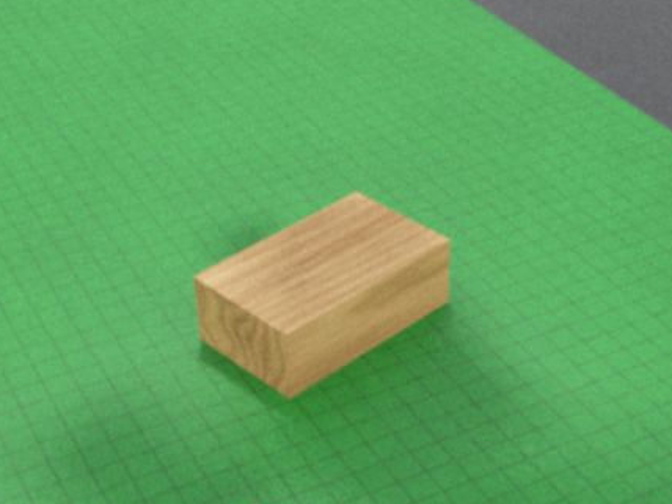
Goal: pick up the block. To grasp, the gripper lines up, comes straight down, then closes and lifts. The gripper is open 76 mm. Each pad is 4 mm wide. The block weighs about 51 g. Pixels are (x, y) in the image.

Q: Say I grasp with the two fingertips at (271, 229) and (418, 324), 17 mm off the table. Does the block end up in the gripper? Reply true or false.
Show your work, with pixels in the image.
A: Way in: clear.
The fingers overlap it by 8 mm from their tips.
Width at the pads: 44 mm
Once gripped, the pads press on it head-on.
Weight: about 51 g
Center of mass: (325, 289), 5 mm horizontally from the middle of where it's gripped
The pads can hold that.
Answer: true
